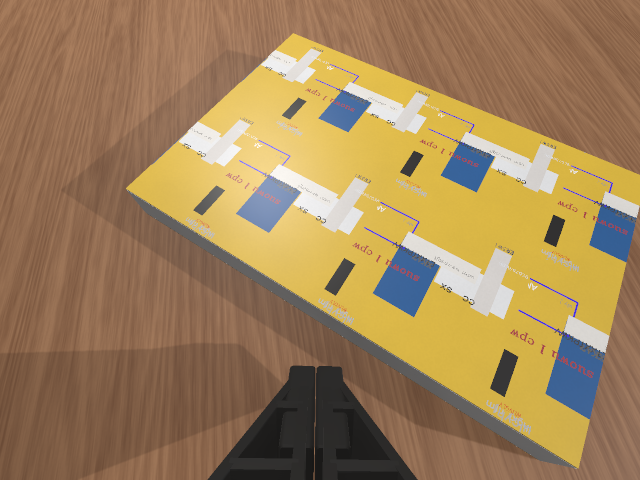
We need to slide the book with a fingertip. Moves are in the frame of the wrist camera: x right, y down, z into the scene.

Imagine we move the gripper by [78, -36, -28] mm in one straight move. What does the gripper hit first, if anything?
Nothing

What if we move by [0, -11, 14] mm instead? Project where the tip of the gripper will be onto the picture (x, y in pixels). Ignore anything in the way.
[316, 345]

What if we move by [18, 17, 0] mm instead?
[364, 436]
